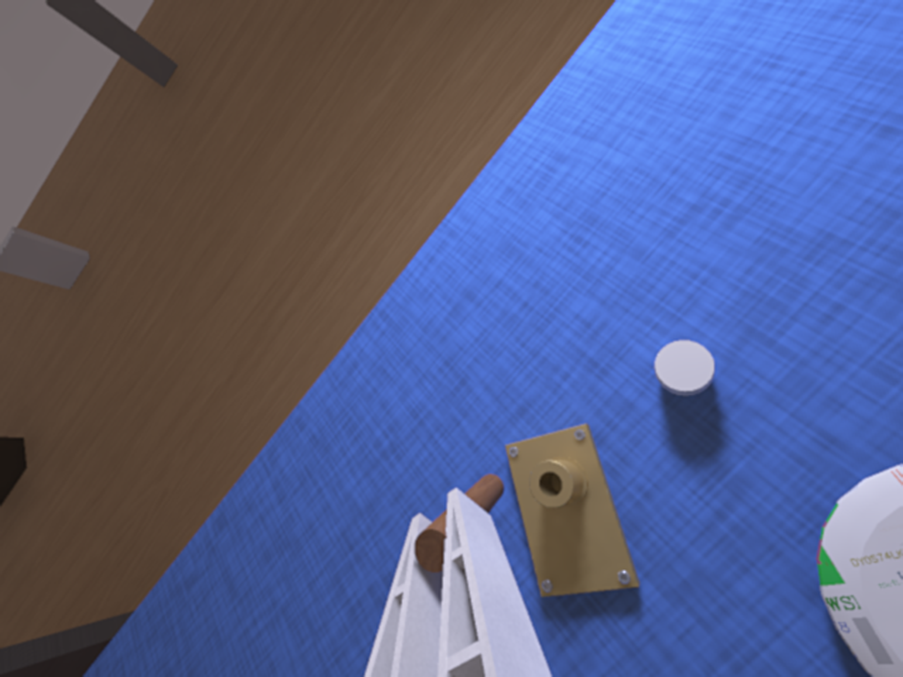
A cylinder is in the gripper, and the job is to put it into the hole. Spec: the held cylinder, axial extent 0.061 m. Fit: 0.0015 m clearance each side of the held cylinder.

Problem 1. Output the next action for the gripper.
Tilt the cylinder's tail end 11° up in the image and 8° away from the camera, pivoting on its leading end. Shift the cylinder 3 mm down in the image. Then guide it straight in.
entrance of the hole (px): [550, 484]
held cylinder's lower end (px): [491, 487]
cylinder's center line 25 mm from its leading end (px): [473, 506]
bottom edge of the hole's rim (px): [553, 496]
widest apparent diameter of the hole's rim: 26 px
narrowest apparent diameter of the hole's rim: 23 px
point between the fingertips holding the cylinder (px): [451, 517]
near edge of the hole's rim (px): [562, 481]
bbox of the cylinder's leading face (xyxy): [479, 474, 504, 500]
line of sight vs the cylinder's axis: 19°
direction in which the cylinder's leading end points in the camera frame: [0.32, 0.10, 0.94]
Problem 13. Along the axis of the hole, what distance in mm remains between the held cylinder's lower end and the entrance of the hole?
Can't tell exactly at this size: roughly 71 to 96 mm. A closer look would help.
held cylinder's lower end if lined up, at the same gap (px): [492, 496]
